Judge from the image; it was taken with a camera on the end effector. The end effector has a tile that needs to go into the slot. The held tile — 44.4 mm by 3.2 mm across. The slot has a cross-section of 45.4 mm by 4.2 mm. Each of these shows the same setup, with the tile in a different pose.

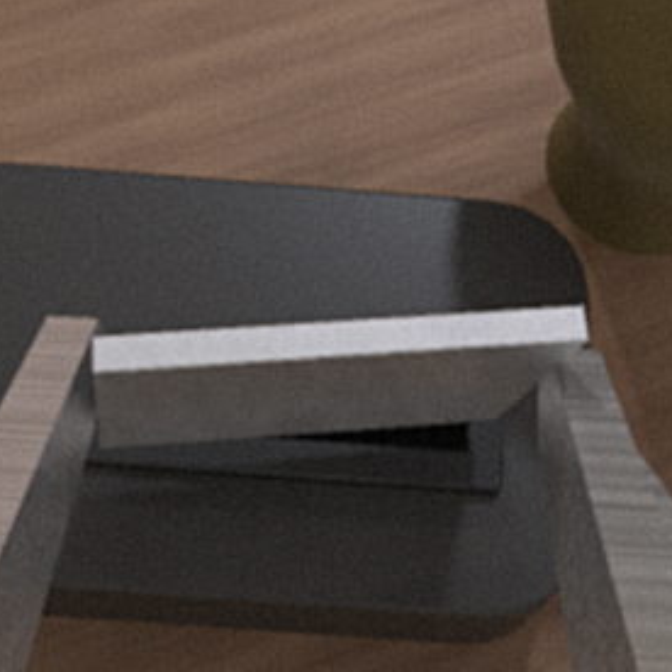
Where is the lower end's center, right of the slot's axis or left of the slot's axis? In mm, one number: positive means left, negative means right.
-2.6
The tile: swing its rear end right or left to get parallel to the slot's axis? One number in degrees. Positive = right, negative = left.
-3

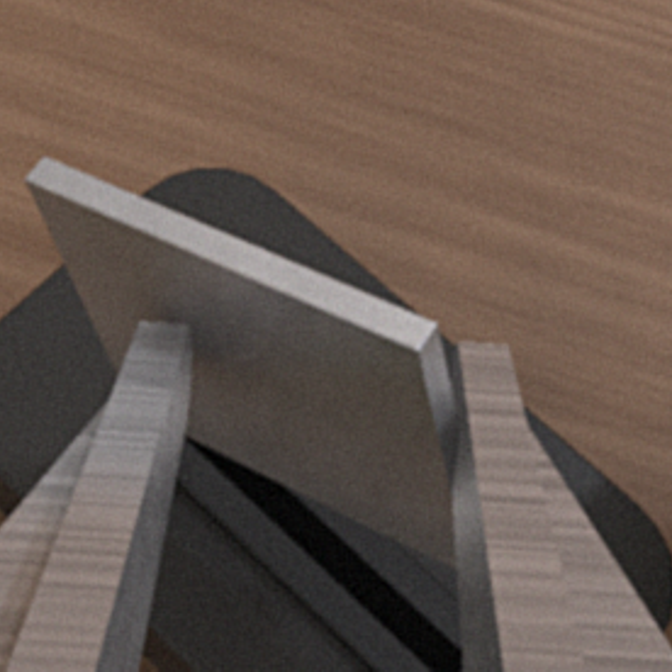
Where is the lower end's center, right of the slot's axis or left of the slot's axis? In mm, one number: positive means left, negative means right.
+2.3
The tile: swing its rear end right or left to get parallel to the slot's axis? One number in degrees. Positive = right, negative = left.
+14
